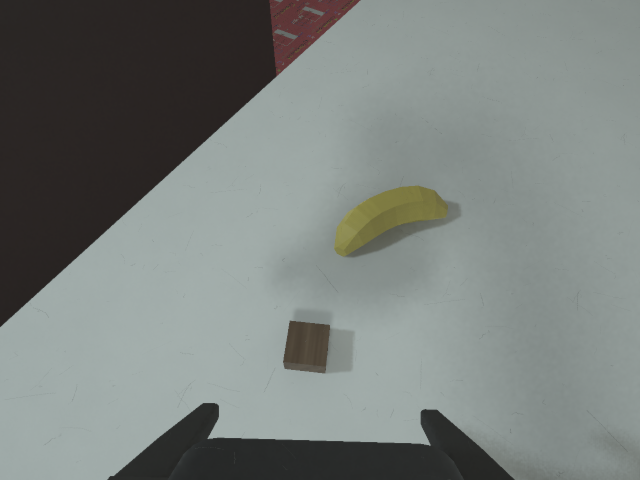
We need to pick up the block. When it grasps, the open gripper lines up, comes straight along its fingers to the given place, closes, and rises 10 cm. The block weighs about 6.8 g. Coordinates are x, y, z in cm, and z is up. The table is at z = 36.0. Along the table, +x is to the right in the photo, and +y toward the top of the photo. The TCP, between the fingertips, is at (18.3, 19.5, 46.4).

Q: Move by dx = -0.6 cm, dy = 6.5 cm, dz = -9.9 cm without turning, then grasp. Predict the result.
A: It's held firmly, and lifts cleanly.
